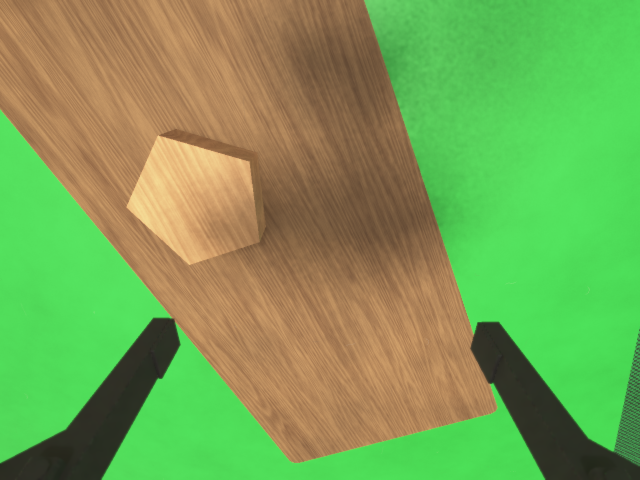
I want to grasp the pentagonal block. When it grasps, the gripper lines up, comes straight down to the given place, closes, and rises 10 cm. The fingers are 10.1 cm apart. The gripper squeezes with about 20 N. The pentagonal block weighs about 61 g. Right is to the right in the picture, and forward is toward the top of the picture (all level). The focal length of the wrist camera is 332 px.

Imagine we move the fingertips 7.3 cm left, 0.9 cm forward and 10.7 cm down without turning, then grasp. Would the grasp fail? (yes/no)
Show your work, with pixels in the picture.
Open fingertips: [127, 199] and [289, 200]
Their height above the table: 1.2 cm
Way in: clear.
The fingers overlap it by 1.2 cm from their tips.
Width at the pads: 7.6 cm
Once gripped, the pads press on it head-on.
Weight: about 61 g
Center of mass: [203, 198], 0.4 cm horizontally from the middle of where it's gripped
The pads can hold that.
Answer: no
